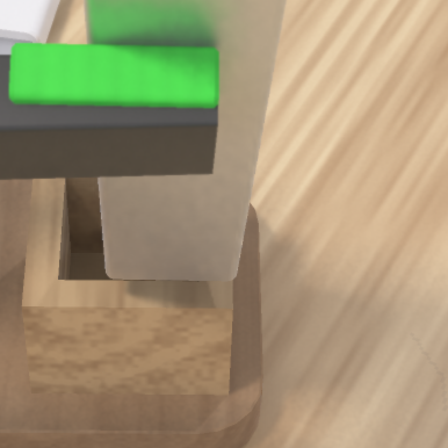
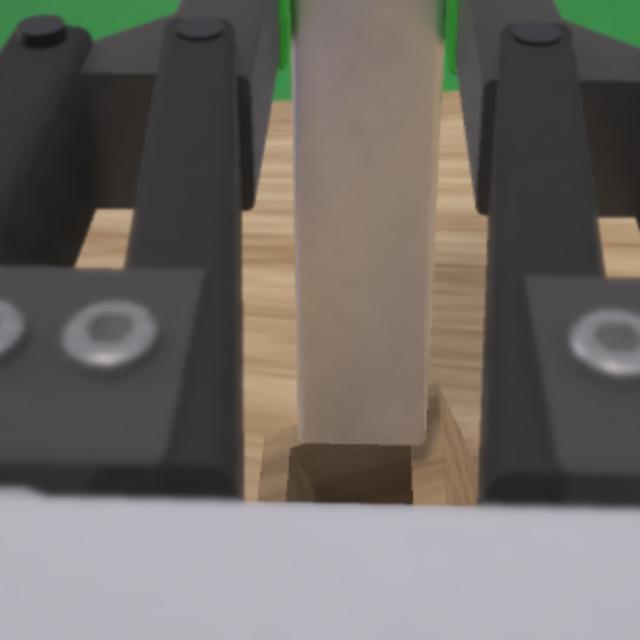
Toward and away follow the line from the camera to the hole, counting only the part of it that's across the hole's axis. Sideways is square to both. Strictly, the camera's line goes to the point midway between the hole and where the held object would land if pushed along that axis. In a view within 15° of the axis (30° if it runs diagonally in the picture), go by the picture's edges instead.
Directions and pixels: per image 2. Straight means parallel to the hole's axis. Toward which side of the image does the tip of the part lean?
Left

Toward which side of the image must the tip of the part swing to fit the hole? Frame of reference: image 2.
Right

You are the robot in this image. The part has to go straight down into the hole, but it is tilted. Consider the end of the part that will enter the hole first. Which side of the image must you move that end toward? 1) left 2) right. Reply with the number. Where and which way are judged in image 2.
2

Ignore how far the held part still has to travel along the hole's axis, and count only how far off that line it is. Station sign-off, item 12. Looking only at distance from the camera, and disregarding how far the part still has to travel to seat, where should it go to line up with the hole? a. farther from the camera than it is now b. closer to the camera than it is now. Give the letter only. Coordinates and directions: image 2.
b

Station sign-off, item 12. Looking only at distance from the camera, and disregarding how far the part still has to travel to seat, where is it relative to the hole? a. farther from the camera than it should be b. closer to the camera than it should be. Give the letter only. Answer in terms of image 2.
a

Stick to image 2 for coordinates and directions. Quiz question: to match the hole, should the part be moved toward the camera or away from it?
Toward it

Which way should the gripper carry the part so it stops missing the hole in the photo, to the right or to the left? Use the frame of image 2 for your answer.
It should carry it to the left.

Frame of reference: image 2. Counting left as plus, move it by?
8.2 mm

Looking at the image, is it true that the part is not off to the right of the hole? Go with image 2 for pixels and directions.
No
